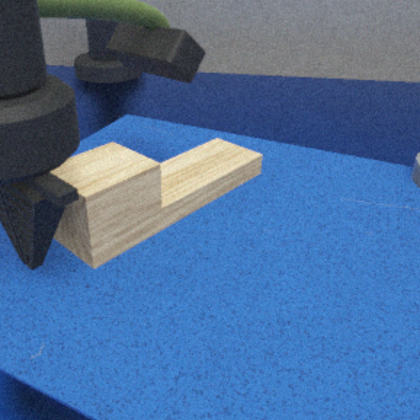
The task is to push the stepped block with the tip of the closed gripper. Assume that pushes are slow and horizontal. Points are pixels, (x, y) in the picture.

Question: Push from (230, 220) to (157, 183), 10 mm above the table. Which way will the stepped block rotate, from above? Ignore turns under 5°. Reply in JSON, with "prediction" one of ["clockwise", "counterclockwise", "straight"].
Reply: {"prediction": "counterclockwise"}
